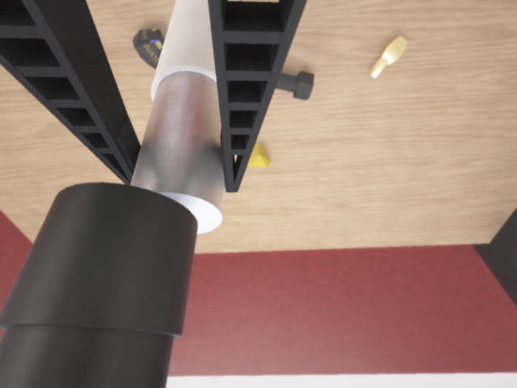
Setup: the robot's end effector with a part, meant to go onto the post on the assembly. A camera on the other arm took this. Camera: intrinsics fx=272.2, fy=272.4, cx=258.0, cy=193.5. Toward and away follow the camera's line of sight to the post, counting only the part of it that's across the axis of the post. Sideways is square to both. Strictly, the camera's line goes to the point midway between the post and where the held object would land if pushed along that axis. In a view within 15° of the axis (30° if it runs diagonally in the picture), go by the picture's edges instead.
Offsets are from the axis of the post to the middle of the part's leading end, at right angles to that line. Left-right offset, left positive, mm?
10.0 mm

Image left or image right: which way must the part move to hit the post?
Image right

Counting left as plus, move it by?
-10.0 mm

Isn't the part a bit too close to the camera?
Yes

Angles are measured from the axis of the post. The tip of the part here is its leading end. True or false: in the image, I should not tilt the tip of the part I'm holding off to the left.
False

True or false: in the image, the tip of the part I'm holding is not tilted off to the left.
True
